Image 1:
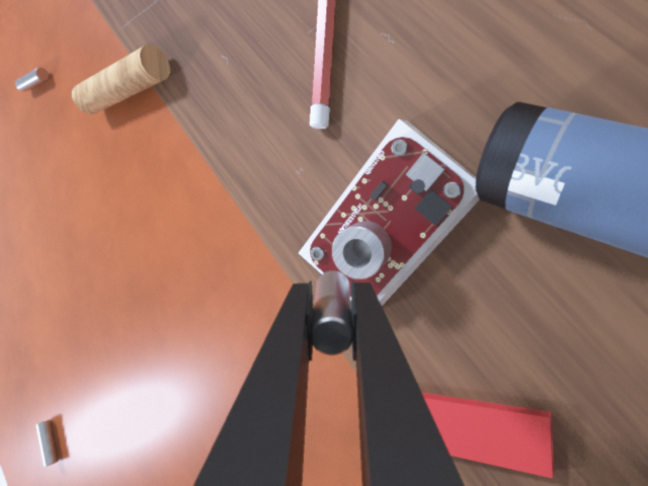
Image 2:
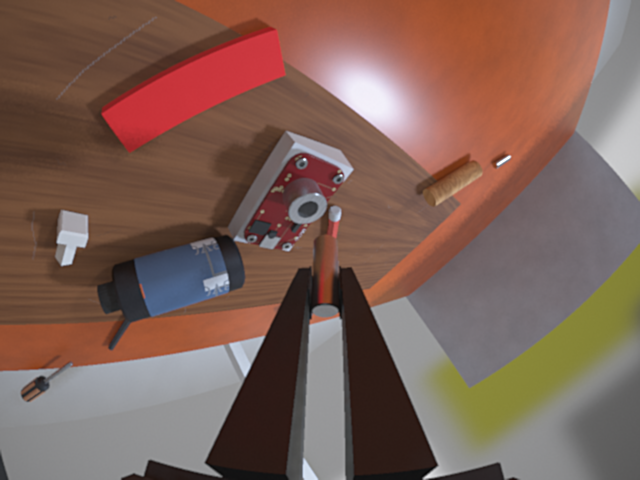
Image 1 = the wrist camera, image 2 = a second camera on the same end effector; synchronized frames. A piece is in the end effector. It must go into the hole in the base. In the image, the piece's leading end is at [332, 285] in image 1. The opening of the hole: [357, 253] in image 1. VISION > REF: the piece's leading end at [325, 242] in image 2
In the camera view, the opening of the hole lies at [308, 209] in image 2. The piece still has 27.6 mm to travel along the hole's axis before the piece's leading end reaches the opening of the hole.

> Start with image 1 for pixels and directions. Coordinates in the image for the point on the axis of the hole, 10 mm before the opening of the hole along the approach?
[349, 259]
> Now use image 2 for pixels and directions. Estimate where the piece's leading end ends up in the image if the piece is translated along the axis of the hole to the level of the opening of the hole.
[307, 203]
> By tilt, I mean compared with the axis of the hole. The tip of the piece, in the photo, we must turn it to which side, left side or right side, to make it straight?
left
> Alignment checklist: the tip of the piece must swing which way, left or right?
left
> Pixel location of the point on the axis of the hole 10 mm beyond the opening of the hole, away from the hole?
[314, 222]
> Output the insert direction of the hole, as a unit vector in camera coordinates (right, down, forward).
[-0.33, -0.72, 0.61]
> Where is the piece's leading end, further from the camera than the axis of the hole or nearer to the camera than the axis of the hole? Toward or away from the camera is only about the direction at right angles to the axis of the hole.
nearer
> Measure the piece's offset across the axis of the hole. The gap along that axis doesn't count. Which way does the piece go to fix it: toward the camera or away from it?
Away from the camera, 4.6 mm.
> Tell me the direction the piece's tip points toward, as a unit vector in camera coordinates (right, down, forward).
[0.01, -0.73, 0.68]
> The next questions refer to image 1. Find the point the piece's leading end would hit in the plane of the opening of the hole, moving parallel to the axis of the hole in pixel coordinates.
[357, 265]
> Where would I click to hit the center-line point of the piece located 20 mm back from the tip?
[332, 311]
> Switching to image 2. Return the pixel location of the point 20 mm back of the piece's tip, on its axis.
[325, 277]
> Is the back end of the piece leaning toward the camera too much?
Yes
